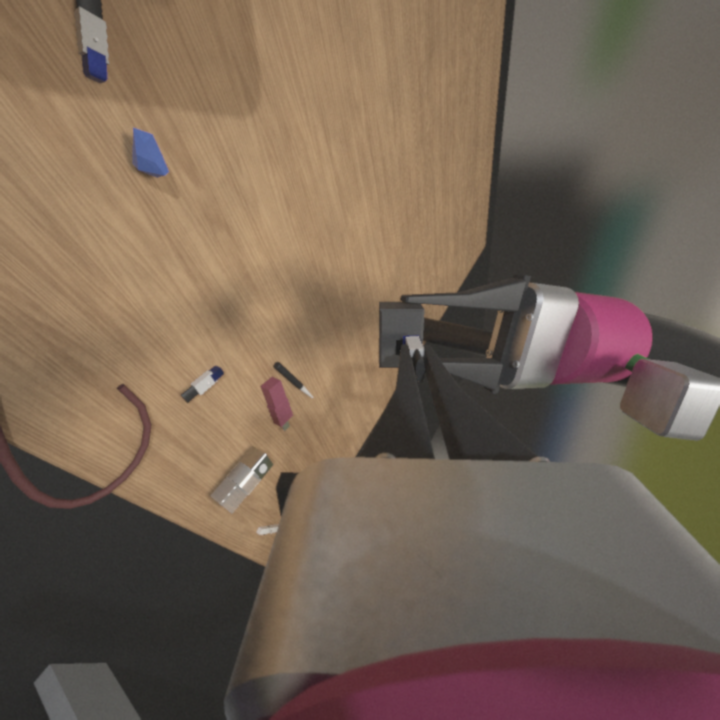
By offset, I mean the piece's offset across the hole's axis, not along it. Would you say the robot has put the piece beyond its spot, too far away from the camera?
No

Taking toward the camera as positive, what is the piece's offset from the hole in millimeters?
3 mm

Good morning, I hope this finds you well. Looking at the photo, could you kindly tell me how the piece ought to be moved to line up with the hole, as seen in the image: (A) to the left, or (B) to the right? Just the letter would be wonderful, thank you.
A

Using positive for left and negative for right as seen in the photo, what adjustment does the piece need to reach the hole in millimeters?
+5 mm
